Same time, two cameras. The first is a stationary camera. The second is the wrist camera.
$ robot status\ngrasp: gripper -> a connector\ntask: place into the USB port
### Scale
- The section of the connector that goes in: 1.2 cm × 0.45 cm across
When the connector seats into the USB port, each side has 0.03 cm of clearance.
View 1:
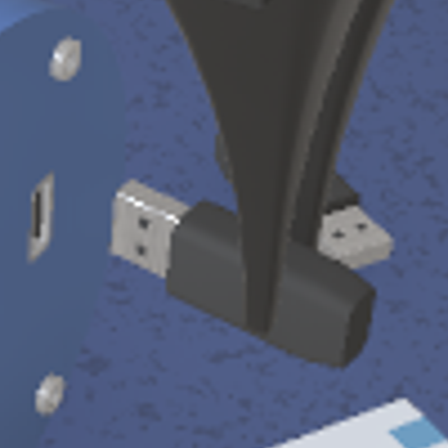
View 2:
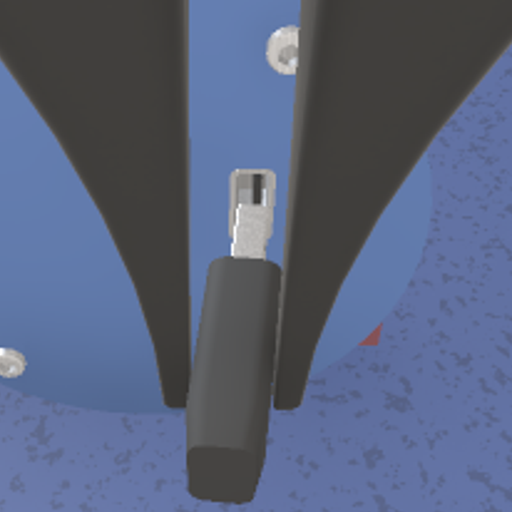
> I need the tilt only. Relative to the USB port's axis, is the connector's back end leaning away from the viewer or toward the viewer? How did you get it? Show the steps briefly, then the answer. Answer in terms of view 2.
If it were straight, the connector would be seen about 42° from end-on
It's seen about 43° from end-on
Its back end leans 43 - 42 = 1° away from the viewer, so its leading end points toward the viewer
Answer: Away

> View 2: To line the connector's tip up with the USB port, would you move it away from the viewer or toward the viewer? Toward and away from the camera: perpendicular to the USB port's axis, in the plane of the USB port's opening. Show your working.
View 2: leading end at [252, 234], USB port at [251, 205]
View 1: leading end at [119, 215], USB port at [41, 217]
Let g be the gap along the axis, d the offset away from view 2's camera, and s the offset to the right in view 2
s ≈ 0.1 mm
In view 2 it looks 4.2 mm out along the axis: 0.64 g + 0.77 d = 4.2
In view 1 it looks 11.4 mm out along the axis: 0.93 g + 0.26 d + 0.28 s = 11.4
Solving: g = 13.9 mm, d = -6.1 mm
Answer: Away

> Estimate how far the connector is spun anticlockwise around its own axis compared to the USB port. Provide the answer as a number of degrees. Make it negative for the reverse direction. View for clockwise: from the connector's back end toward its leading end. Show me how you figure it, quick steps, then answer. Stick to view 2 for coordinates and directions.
Across its leading end, its midline runs from [237, 233] to [267, 235]
Matched to the USB port, that would run from [237, 233] to [267, 235]
So it's rolled about 0°
Answer: 0

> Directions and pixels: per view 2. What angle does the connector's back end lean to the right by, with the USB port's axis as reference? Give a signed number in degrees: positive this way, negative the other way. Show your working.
Leading end at [252, 234]
30 mm back along its center line: [231, 393]
If it were straight, that would be at [251, 389]
The difference has a component of 19.4 px to the left
At about 7.68 px/mm, that's 19.4 / 7.68 = 2.5 mm
Its back end leans asin(2.5 / 30) = 5° that way, so its leading end points to the right
Answer: -5
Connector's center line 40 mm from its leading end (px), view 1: [341, 320]
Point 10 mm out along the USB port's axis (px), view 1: [95, 238]
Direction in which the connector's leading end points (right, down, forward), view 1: [-0.81, -0.34, 0.47]
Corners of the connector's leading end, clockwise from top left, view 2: [238, 202], [269, 205], [265, 264], [236, 262]
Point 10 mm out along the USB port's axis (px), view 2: [251, 247]
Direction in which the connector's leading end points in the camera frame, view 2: [0.14, -0.79, 0.59]
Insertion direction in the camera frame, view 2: [0.05, -0.78, 0.63]
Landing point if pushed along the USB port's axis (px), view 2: [252, 174]
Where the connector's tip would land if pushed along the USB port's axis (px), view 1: [42, 186]

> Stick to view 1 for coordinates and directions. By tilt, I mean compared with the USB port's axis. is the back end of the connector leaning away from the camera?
no

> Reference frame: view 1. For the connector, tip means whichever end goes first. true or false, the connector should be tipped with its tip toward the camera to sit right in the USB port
true

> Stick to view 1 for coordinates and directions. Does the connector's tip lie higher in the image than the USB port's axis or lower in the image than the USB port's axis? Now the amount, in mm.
Higher, 4.7 mm

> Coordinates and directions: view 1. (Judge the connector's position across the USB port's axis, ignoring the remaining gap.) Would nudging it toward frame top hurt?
Yes
